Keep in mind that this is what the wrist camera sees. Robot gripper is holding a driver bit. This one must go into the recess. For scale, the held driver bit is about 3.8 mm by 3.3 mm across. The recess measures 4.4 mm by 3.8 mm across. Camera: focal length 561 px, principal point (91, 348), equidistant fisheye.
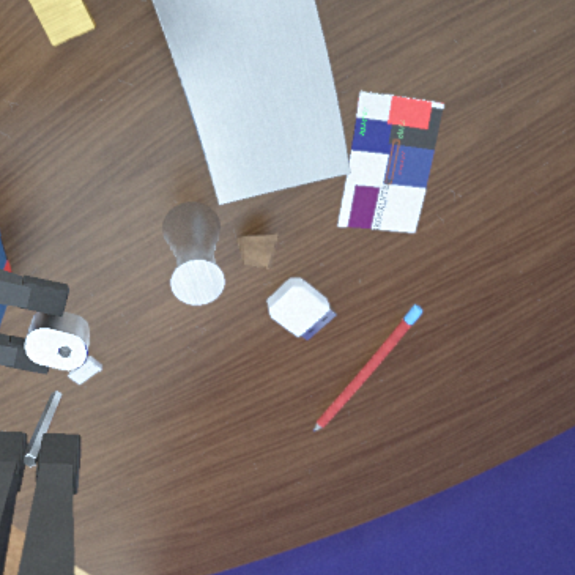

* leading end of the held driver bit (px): (56, 396)
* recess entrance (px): (65, 352)
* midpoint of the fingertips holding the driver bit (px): (35, 442)
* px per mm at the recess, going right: 3.1
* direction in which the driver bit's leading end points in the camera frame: [0.11, -0.32, 0.94]
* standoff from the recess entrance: 15.6 mm
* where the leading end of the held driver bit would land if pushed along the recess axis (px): (61, 370)
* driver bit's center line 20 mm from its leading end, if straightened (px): (50, 436)
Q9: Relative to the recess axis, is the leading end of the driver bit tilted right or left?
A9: right
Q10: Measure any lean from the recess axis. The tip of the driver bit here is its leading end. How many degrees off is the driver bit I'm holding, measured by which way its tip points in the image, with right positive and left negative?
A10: 6°
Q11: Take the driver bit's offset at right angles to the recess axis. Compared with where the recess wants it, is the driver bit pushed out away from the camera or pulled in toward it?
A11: Pushed out
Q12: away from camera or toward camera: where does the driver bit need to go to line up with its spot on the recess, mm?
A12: toward camera, 6.6 mm
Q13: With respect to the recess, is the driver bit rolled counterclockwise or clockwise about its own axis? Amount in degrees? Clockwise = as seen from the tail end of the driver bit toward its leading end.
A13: Unclear from this view: somewhere between 2° clockwise and 34° counterclockwise. A closer look or another angle would help.
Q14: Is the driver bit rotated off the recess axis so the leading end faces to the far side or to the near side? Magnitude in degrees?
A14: 8° to the far side
